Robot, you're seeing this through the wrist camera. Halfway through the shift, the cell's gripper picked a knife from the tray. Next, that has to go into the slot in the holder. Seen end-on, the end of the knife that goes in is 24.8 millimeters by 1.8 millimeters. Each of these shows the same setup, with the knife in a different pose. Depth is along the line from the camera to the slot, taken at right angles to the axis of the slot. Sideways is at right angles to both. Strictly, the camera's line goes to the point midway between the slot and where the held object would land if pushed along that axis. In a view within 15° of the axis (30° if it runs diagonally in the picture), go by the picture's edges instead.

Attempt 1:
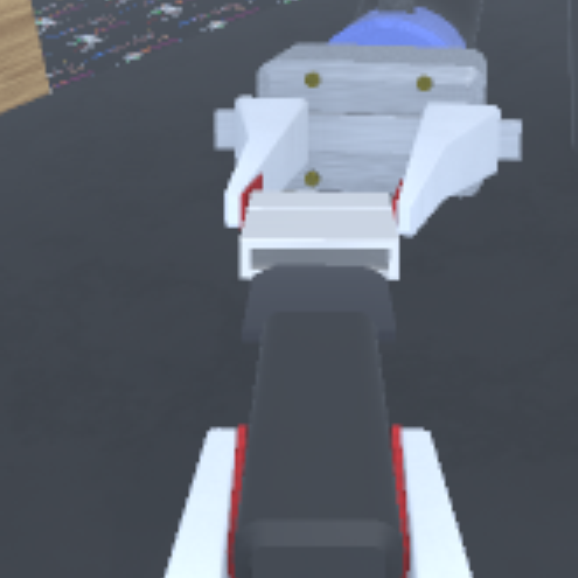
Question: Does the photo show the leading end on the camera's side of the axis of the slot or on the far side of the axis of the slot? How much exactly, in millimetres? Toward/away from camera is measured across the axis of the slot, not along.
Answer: 0.0 mm
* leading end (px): [319, 267]
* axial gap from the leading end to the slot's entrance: 5.1 mm

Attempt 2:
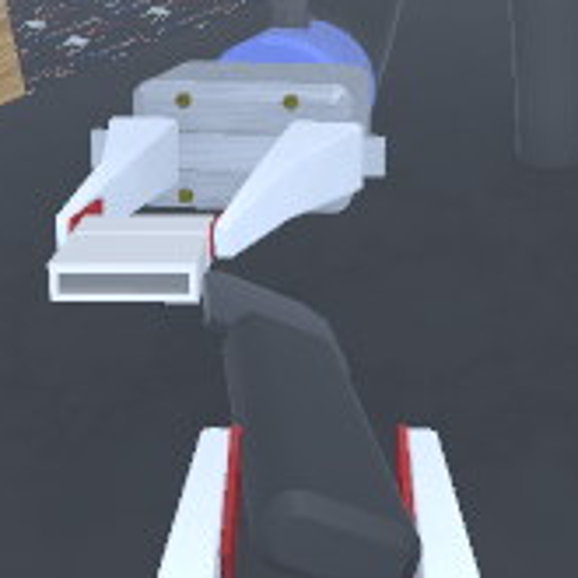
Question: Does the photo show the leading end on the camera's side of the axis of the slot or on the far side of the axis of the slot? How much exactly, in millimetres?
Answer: 12.7 mm to the camera's side
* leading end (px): [261, 289]
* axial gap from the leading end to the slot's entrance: 12.5 mm

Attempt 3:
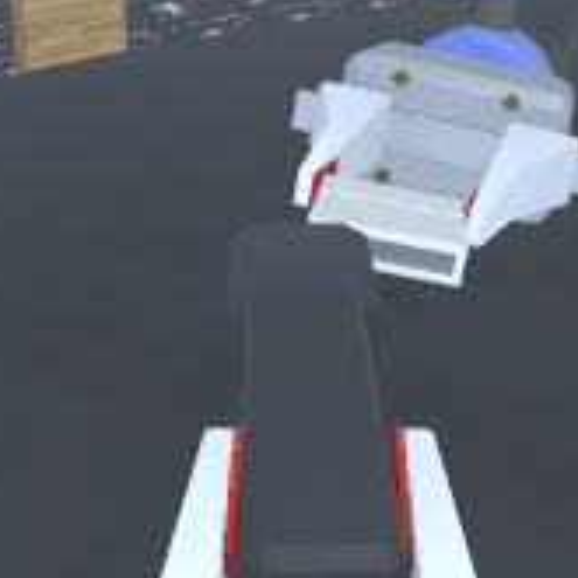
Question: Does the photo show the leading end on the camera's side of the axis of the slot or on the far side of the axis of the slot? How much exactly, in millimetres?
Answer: 1.7 mm to the camera's side
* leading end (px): [297, 225]
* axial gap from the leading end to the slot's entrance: 3.5 mm

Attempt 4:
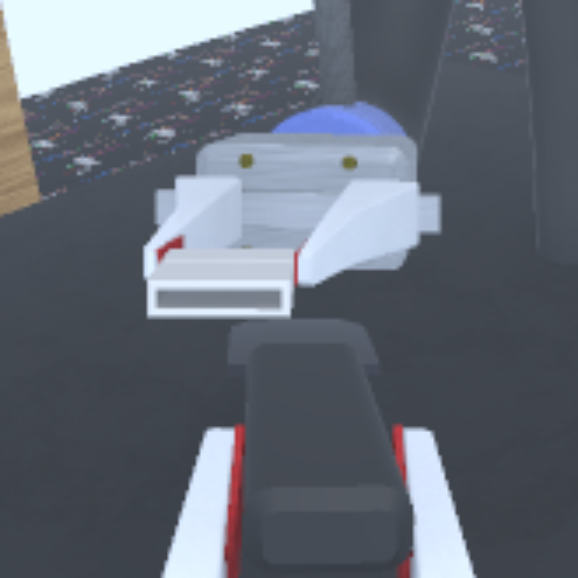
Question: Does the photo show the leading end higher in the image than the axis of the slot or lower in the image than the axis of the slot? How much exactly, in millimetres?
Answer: 1.1 mm higher
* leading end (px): [296, 321]
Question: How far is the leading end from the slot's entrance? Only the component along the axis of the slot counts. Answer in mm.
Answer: Unclear when looking along the axis: about 18 to 44 mm. A side view would help.

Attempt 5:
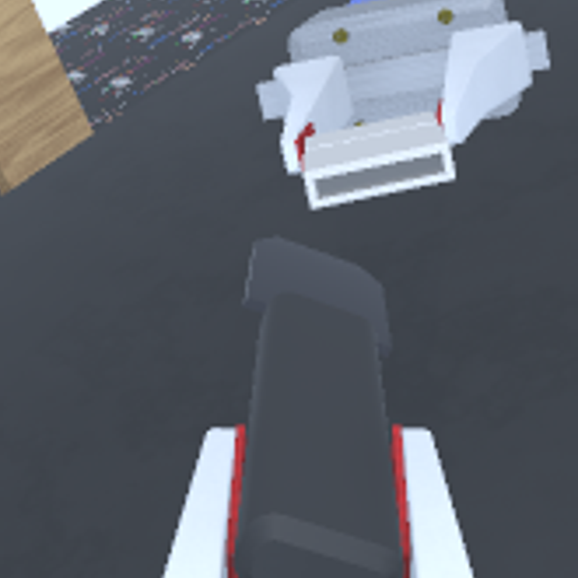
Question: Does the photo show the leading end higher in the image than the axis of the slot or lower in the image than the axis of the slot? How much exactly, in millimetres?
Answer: 9.6 mm lower
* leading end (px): [317, 253]
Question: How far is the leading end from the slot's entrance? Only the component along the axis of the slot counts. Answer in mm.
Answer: Unclear when looking along the axis: about 17 to 42 mm. A side view would help.

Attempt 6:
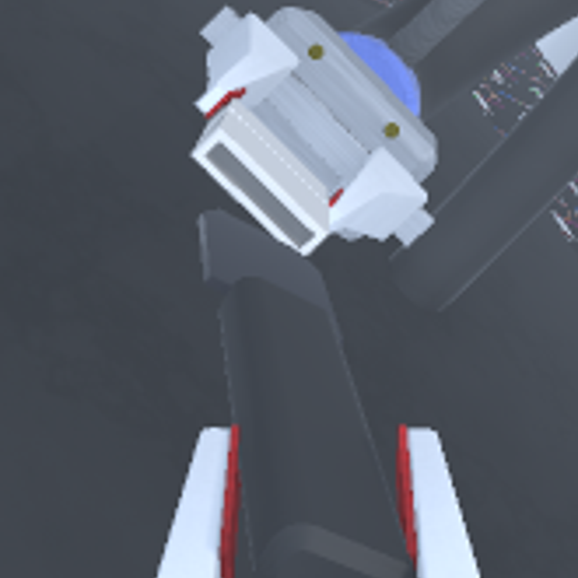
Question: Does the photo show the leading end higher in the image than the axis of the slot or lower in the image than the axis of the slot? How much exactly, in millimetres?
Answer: 3.1 mm lower
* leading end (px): [256, 230]
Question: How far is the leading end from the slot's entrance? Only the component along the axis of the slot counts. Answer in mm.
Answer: Unclear when looking along the axis: about 9 to 33 mm. A side view would help.

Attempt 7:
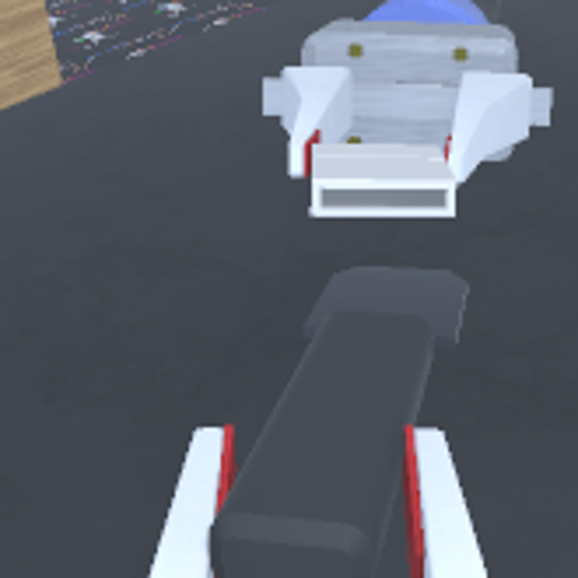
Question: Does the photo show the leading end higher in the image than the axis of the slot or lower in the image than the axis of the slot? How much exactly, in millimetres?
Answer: 6.5 mm lower
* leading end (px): [405, 270]
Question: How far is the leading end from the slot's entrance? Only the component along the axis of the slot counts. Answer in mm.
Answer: Unclear when looking along the axis: about 23 to 49 mm. A side view would help.

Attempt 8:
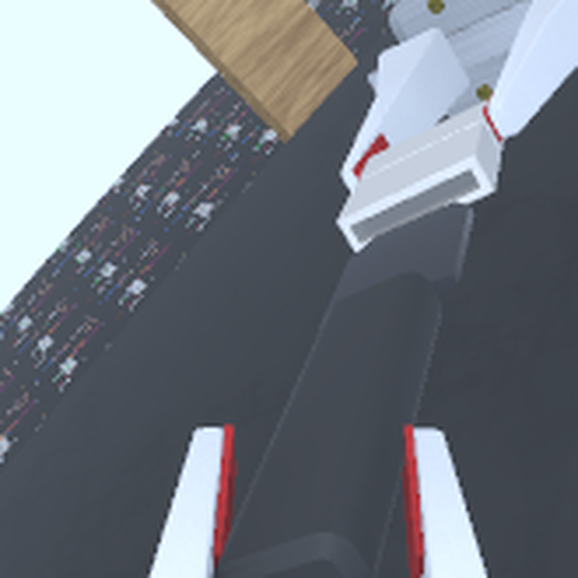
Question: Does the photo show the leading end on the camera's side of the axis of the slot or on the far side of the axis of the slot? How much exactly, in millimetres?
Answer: 1.7 mm to the camera's side
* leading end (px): [416, 220]
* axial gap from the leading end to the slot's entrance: 9.8 mm
